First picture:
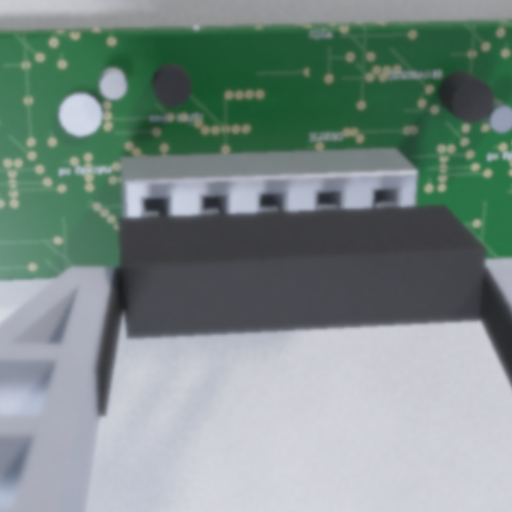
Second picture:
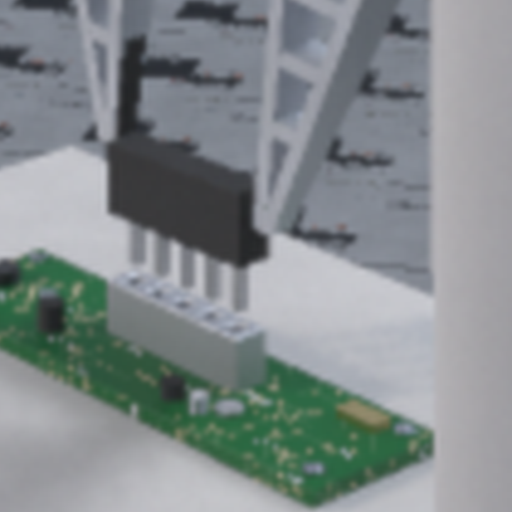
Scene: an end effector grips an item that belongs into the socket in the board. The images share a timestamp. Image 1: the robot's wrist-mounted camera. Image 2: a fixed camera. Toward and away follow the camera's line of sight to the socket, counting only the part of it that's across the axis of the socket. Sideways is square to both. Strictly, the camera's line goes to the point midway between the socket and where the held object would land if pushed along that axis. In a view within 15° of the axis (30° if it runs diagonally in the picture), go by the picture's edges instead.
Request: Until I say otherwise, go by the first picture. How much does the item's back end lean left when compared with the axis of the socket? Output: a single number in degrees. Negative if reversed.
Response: 0
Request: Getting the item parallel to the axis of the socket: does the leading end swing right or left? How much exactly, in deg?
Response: 0 degrees
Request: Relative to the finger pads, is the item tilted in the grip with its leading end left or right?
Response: Left
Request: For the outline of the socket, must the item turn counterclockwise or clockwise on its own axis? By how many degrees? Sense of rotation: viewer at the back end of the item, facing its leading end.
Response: 0 degrees
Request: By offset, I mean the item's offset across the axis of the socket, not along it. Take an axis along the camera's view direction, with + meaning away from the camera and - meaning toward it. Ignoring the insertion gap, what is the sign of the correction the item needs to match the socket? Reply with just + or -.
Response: +
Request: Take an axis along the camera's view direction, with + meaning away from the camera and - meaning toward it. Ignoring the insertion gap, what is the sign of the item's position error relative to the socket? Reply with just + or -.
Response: -
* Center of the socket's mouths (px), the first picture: (272, 206)
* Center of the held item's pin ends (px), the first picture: (268, 215)
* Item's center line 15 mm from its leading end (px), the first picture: (287, 254)
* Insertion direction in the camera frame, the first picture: [-0.11, -0.39, 0.91]
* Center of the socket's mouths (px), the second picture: (184, 302)
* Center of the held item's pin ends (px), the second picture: (188, 286)
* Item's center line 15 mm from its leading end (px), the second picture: (187, 219)
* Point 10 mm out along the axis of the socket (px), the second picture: (184, 258)
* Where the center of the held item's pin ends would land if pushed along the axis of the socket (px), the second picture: (188, 304)
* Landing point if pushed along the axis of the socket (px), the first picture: (263, 206)
